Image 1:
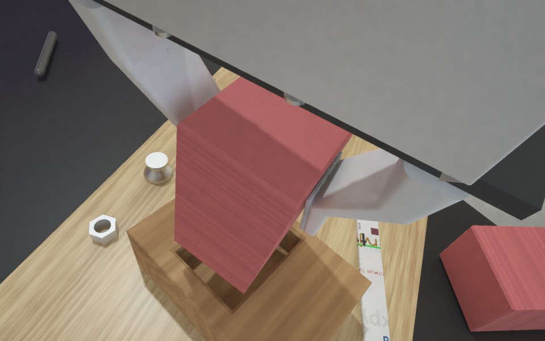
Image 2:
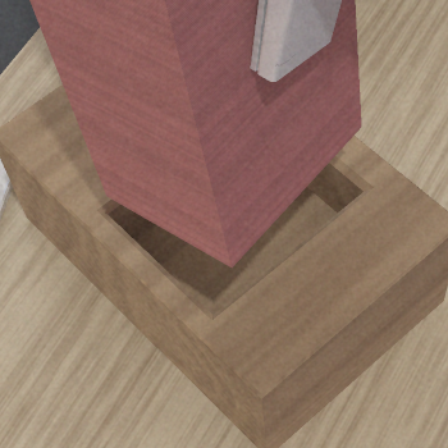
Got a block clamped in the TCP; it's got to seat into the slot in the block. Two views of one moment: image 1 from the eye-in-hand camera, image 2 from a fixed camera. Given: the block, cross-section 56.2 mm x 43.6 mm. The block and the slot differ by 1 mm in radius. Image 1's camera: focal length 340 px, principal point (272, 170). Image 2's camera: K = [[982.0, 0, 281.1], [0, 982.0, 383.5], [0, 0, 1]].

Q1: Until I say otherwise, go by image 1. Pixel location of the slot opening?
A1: (241, 243)
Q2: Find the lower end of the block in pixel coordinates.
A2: (241, 226)
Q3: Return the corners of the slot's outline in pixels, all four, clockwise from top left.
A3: (174, 250), (247, 192), (302, 238), (232, 309)
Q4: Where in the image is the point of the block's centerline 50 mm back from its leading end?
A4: (261, 176)
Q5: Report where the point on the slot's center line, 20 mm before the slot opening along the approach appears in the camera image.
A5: (243, 226)
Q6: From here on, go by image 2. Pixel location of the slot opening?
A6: (235, 198)
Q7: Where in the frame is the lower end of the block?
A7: (235, 163)
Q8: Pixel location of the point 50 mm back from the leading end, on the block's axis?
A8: (202, 10)
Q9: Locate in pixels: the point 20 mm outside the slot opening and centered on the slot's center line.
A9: (230, 154)
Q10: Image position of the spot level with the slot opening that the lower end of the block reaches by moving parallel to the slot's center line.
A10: (239, 201)
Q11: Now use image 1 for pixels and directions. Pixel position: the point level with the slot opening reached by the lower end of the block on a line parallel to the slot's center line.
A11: (239, 242)
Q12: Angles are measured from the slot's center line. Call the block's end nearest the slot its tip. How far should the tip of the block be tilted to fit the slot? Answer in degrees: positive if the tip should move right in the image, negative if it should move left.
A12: +6°
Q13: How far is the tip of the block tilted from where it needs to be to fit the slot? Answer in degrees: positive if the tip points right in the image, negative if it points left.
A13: -6°
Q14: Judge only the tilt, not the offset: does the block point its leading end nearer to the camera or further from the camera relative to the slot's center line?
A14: further
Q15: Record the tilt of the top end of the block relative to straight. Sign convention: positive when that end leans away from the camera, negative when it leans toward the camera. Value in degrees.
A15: -5°
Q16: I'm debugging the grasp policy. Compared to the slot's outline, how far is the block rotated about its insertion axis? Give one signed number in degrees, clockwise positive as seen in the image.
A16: -9°
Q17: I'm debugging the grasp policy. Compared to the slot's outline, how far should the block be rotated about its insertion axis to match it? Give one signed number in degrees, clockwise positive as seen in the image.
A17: 9°
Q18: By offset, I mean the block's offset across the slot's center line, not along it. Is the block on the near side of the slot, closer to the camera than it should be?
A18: No
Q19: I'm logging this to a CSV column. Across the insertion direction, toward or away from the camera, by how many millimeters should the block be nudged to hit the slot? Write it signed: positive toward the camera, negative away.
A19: 0.8
